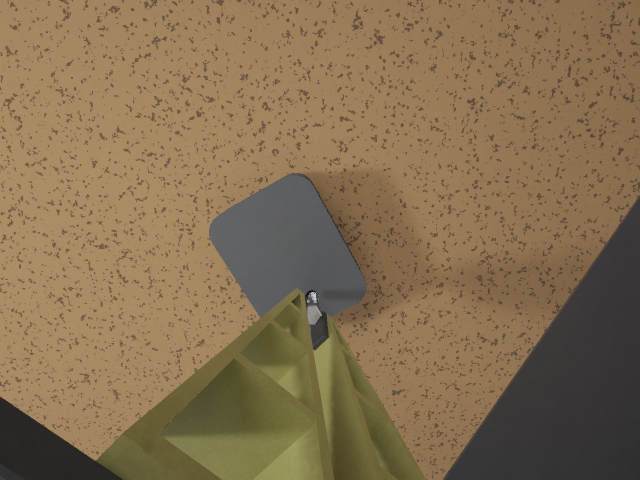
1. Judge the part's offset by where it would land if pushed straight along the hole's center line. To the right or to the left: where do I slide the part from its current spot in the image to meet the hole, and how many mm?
To the left, 1.0 mm
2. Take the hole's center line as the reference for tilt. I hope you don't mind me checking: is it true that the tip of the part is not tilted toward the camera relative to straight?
Yes
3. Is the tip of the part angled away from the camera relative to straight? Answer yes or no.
yes
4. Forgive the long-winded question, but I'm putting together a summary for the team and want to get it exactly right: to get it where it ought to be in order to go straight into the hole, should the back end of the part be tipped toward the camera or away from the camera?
Away
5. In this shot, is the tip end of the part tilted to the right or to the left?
It's tilted to the right.
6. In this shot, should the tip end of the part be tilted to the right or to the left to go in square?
It should be tilted to the left.
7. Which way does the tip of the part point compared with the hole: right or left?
Right
